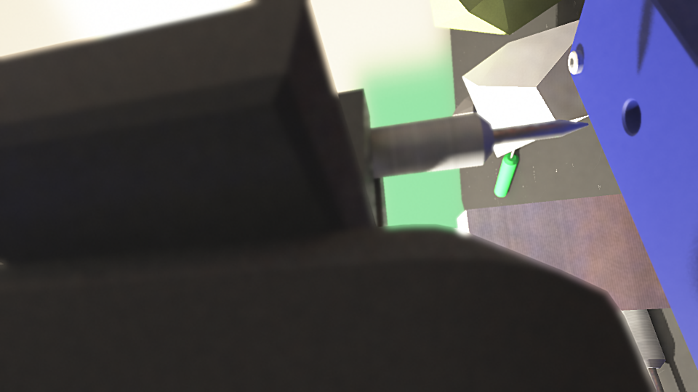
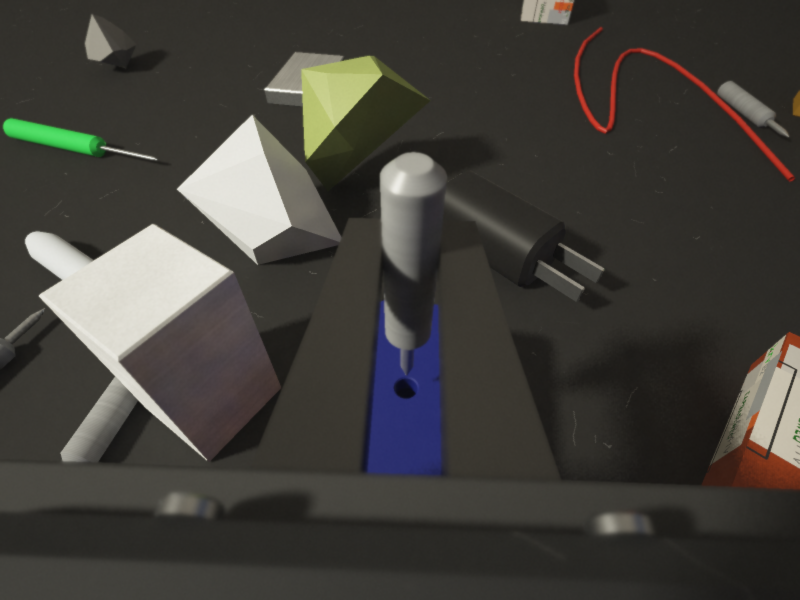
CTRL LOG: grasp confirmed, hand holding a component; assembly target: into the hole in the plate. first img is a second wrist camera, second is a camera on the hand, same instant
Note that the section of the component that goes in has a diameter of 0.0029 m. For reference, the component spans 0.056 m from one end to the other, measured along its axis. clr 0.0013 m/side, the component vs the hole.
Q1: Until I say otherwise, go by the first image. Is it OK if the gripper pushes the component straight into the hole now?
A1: Yes. It's lined up and straight, so push it straight in.
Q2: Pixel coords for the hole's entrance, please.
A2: (631, 117)
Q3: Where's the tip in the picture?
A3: (587, 124)
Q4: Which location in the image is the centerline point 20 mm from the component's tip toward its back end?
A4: (463, 141)
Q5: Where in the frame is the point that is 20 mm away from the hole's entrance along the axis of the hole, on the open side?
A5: (502, 134)
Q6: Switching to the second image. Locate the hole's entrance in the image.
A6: (406, 387)
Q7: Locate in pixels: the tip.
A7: (406, 374)
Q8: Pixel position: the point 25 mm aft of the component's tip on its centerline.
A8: (409, 306)
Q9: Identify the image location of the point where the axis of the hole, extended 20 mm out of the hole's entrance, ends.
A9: (407, 340)
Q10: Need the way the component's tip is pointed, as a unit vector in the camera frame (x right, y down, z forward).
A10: [-0.01, 0.64, 0.77]
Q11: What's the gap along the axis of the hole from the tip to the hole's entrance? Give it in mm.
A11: 6.5 mm
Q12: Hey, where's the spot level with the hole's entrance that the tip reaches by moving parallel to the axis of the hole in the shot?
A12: (406, 388)
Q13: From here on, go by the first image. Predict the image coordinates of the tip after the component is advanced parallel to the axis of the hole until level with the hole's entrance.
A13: (631, 118)
